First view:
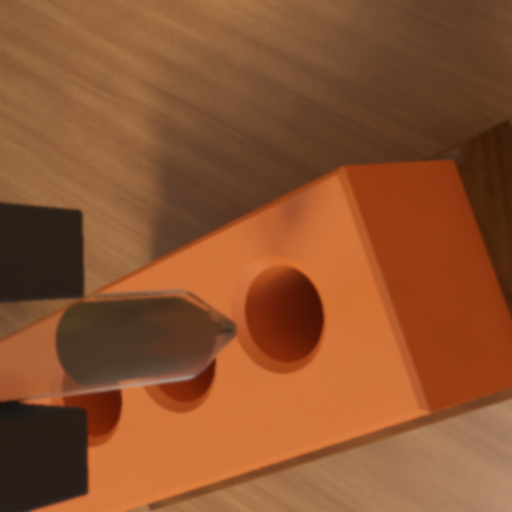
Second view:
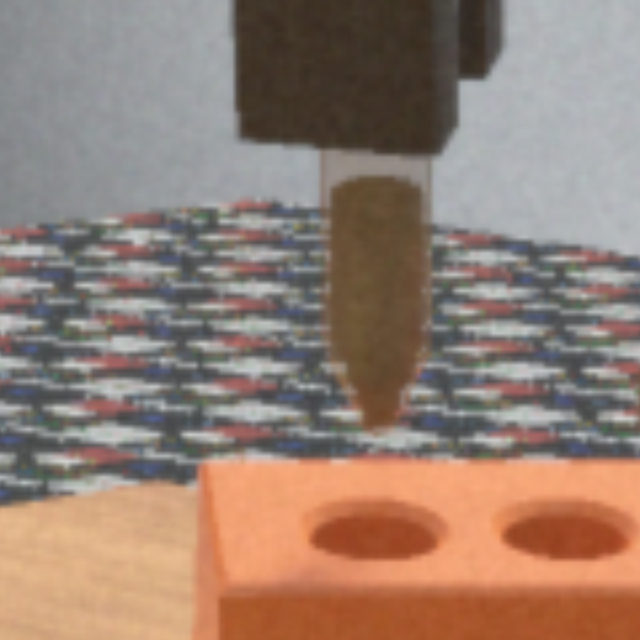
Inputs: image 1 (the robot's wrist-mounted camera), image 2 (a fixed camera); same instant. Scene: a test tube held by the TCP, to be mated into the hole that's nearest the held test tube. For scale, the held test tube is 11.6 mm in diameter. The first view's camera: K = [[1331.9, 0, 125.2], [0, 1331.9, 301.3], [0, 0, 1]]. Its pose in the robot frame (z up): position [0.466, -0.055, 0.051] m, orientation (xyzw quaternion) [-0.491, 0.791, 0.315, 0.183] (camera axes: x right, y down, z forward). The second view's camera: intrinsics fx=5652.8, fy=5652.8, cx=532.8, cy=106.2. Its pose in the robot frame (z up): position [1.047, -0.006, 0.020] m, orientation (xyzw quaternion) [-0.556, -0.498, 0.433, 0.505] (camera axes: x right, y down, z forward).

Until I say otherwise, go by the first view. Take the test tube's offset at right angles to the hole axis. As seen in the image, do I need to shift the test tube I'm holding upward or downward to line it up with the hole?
upward
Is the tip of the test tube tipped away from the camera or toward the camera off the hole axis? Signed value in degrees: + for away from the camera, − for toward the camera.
+2.8
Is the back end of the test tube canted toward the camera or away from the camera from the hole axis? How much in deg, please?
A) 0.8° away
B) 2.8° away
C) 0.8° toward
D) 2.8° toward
D
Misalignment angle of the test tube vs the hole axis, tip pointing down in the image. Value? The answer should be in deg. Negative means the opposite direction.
+3.3
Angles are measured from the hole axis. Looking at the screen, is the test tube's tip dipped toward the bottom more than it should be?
Yes
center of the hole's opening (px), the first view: [277, 315]
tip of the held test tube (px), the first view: [228, 329]
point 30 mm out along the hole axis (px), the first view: [129, 342]
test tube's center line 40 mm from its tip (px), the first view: [10, 350]
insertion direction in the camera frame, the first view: [0.69, -0.11, 0.72]
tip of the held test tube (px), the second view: [379, 432]
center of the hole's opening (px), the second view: [374, 529]
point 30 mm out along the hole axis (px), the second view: [385, 270]
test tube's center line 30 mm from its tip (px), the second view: [375, 175]
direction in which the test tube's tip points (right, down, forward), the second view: [0.00, 0.92, 0.39]
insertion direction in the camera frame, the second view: [-0.05, 0.94, 0.34]
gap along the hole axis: 11.0 mm
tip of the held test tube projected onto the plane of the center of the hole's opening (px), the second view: [374, 526]
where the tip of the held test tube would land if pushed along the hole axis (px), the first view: [278, 320]
